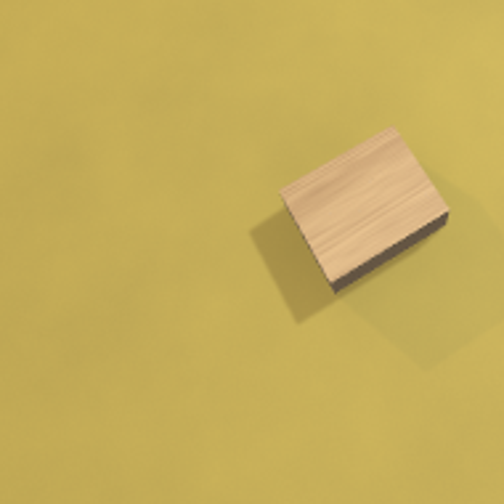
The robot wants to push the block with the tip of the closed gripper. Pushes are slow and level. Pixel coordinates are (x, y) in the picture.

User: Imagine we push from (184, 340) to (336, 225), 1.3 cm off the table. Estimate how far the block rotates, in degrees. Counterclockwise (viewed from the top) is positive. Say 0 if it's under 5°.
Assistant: 0
